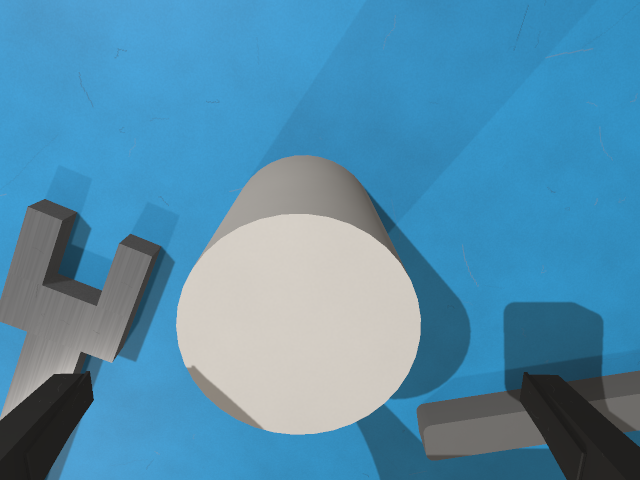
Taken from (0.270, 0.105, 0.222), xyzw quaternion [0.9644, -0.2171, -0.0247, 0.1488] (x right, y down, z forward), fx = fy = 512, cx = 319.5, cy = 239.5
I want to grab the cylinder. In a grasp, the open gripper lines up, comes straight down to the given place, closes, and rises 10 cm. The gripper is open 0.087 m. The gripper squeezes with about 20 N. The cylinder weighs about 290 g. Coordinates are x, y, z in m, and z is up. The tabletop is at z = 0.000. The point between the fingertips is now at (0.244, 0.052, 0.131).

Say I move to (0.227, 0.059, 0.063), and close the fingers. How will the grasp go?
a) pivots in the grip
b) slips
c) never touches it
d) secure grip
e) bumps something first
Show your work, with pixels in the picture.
Open fingertips: (121, 270) and (385, 271)
Their height above the table: 0.063 m
Way in: a finger hits the cylinder at (405, 334).
Answer: e
